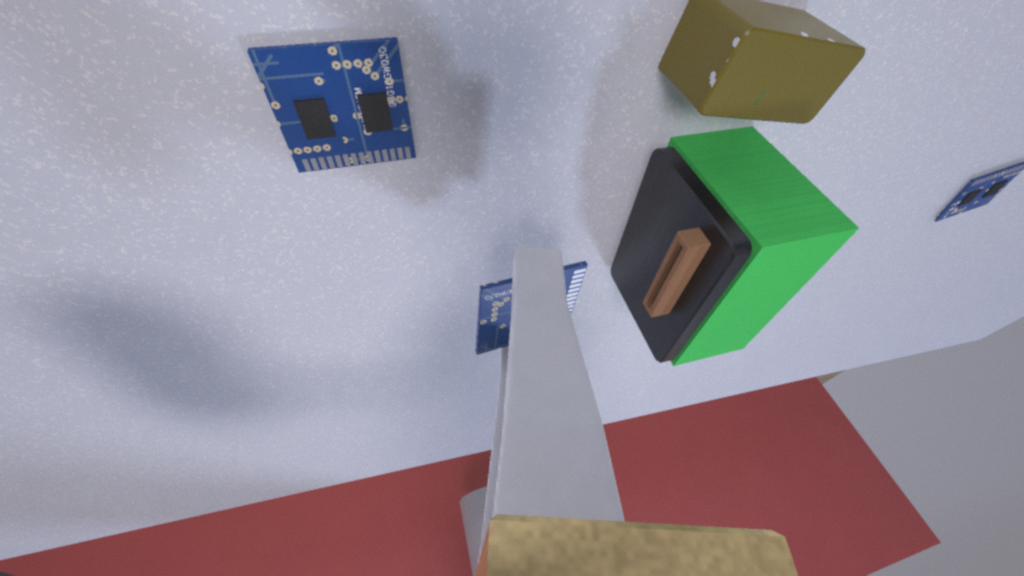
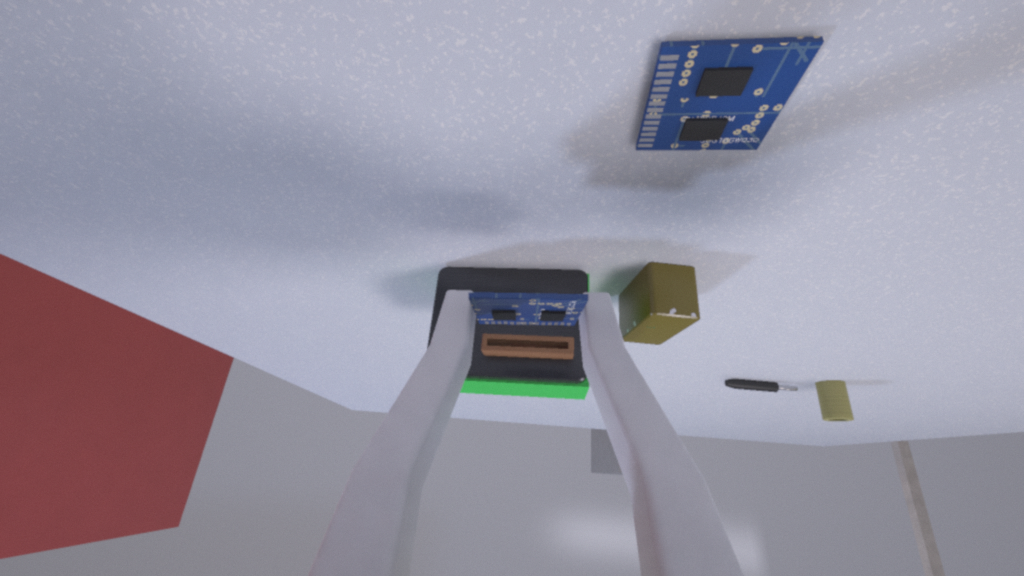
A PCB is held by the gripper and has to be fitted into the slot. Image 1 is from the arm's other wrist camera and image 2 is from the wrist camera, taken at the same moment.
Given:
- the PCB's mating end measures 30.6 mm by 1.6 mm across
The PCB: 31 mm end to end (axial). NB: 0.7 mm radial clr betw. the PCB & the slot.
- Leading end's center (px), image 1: [575, 297]
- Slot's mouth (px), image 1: [662, 278]
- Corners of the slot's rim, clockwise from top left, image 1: [678, 240], [683, 247], [649, 310], [646, 303]
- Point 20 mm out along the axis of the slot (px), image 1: [605, 290]
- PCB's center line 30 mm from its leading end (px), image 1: [480, 322]
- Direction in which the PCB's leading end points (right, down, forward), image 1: [0.92, -0.22, 0.32]
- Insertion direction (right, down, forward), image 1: [0.96, -0.19, 0.20]
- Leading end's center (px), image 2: [526, 322]
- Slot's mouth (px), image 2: [527, 343]
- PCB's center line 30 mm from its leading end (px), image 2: [528, 297]
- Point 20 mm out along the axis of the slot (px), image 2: [523, 327]
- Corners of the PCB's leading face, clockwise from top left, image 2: [479, 319], [574, 320], [574, 325], [479, 323]
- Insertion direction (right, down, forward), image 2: [0.09, 0.40, 0.91]
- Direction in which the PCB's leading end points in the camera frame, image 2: [0.02, 0.29, 0.96]
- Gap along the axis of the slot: 30.8 mm
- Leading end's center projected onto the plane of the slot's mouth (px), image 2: [531, 348]
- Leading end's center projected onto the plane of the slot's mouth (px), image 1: [666, 278]
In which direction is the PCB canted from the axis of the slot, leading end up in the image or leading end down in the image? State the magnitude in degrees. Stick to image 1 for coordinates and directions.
Up, 3°
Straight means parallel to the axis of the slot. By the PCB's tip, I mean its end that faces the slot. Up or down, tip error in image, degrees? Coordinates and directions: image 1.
Up 3°
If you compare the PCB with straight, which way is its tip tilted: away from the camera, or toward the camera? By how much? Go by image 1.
Away from the camera, 7 degrees
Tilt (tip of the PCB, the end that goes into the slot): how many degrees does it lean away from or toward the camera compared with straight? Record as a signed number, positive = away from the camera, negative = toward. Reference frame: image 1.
7°
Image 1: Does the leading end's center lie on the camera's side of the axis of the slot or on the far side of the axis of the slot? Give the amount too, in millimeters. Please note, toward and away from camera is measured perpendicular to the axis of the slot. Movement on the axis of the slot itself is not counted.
Camera's side, 2.3 mm
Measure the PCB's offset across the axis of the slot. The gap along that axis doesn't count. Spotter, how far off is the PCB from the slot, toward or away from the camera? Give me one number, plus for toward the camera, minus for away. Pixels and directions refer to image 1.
+2.3 mm
